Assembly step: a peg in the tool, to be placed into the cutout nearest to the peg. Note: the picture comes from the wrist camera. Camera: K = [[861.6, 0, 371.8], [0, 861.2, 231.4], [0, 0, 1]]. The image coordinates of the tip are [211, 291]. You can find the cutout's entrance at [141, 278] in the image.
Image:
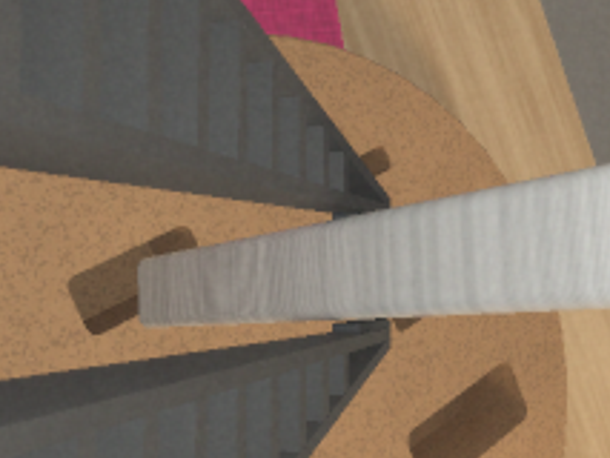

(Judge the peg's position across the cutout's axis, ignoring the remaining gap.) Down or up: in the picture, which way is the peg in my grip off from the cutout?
down
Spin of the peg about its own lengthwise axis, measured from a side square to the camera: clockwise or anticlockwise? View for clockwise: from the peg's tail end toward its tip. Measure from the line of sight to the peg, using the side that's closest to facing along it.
Clockwise
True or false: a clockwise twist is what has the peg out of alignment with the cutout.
True
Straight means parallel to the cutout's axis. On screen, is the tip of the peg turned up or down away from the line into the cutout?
down
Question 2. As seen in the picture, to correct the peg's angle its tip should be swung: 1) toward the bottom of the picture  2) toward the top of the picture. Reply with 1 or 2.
2
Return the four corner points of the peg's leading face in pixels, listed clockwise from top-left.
[140, 263], [273, 263], [275, 318], [141, 323]
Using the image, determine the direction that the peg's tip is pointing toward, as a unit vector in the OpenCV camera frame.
[-0.60, 0.10, 0.79]
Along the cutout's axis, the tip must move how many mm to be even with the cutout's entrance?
45 mm
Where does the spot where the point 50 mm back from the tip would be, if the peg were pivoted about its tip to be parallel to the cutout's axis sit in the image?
[314, 288]
